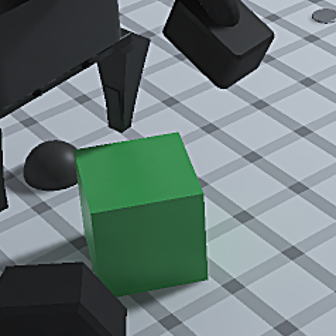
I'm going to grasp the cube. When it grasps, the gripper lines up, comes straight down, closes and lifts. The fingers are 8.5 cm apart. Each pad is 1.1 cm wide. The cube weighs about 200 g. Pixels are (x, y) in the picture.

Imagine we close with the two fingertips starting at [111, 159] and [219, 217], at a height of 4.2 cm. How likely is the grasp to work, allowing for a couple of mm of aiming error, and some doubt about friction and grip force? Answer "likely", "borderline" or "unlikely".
borderline
